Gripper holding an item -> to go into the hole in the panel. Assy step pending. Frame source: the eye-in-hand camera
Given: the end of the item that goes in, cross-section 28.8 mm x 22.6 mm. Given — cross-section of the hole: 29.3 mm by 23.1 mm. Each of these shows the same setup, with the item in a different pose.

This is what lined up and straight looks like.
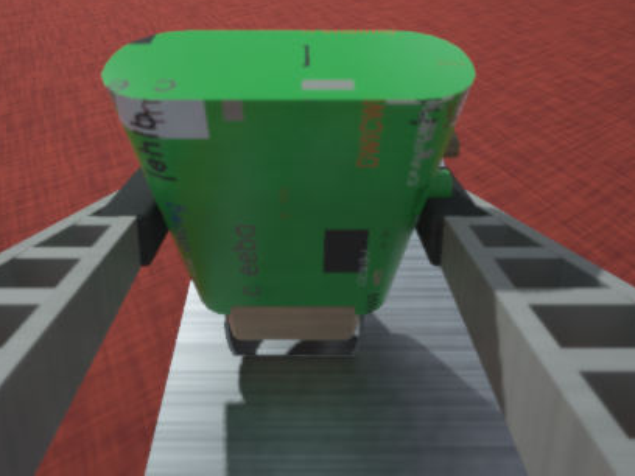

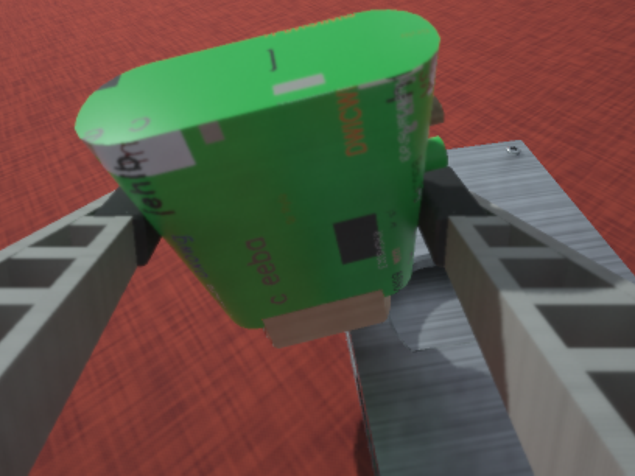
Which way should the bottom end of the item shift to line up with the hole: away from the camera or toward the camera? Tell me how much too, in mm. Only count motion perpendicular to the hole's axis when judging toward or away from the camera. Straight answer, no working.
Away, 10.0 mm

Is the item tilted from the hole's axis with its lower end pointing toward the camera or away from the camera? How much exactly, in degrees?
Away, 2°

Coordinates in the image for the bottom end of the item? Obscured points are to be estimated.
[325, 301]

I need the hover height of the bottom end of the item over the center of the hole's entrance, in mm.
10.7 mm

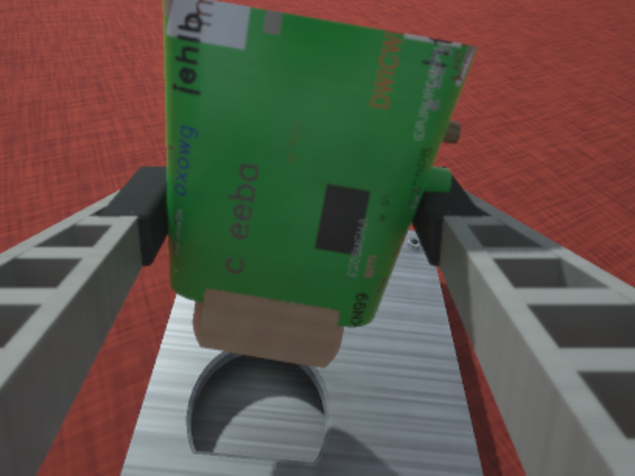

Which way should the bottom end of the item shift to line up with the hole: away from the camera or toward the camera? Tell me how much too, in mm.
Toward, 3.5 mm

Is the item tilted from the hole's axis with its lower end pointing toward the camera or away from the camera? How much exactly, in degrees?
Toward, 24°

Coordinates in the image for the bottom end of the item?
[266, 330]

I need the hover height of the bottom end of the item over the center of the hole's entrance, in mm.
23.6 mm

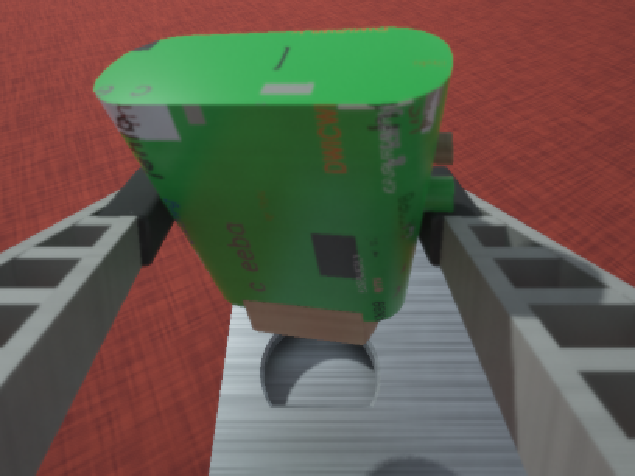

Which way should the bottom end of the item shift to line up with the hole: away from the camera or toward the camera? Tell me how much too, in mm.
Away, 2.3 mm

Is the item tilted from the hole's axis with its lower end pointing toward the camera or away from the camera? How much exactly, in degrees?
Away, 1°

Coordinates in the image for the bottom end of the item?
[315, 304]

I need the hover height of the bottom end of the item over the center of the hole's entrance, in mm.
30.4 mm

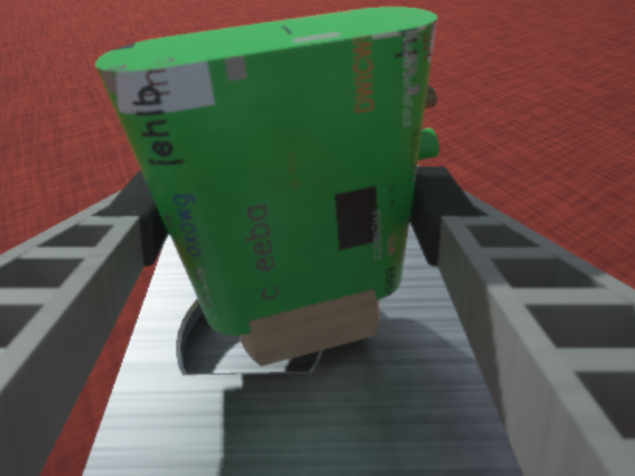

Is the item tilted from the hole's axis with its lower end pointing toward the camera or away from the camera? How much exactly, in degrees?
Toward, 8°

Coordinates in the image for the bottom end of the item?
[309, 320]

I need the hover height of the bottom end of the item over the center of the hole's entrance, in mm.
2.3 mm

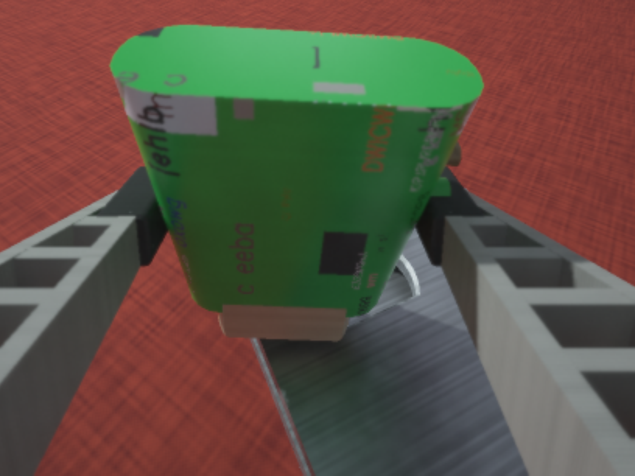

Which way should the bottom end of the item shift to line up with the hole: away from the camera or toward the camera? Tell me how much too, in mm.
Away, 8.7 mm

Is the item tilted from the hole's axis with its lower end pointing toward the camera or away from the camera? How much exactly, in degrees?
0°

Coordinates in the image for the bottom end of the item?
[284, 304]

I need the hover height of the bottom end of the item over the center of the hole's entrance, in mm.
3.3 mm

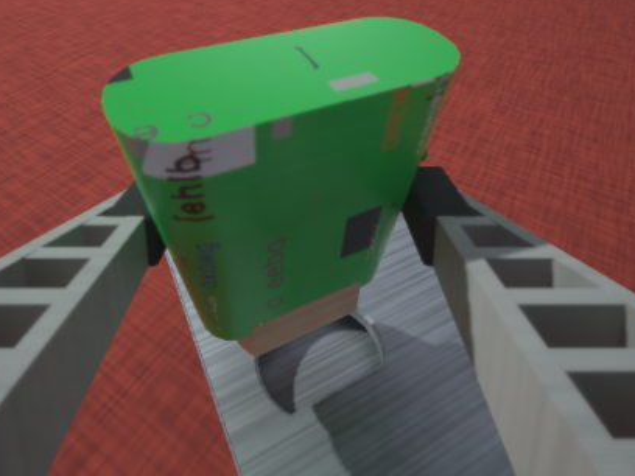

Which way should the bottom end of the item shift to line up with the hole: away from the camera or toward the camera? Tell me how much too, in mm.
Toward, 2.2 mm

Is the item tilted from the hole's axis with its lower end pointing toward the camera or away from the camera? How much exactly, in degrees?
Away, 1°

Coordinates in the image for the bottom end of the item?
[290, 302]

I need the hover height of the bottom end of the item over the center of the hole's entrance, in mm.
15.4 mm

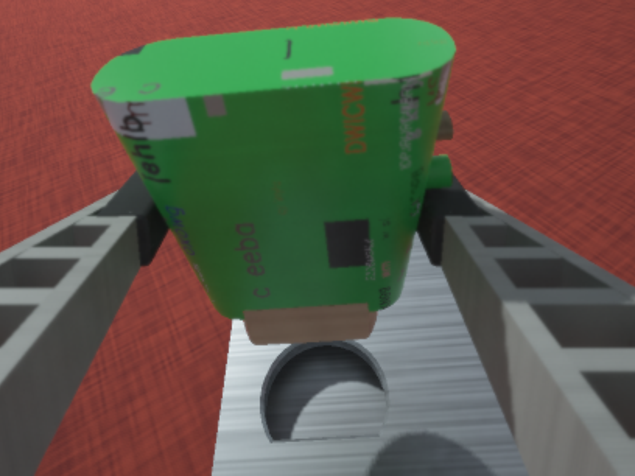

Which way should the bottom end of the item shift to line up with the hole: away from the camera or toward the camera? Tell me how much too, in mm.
Toward, 4.7 mm

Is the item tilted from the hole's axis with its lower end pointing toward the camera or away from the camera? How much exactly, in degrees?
Toward, 2°

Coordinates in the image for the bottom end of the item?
[310, 308]

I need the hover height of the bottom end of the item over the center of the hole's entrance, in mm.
27.5 mm
